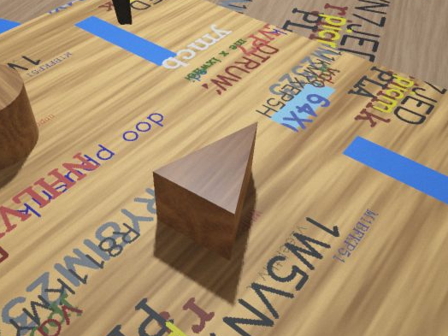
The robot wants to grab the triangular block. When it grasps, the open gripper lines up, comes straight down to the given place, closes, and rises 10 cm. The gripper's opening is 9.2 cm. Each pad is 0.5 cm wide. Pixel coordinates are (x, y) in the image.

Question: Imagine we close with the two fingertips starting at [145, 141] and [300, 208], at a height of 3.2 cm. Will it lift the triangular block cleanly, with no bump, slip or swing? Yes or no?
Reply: Yes
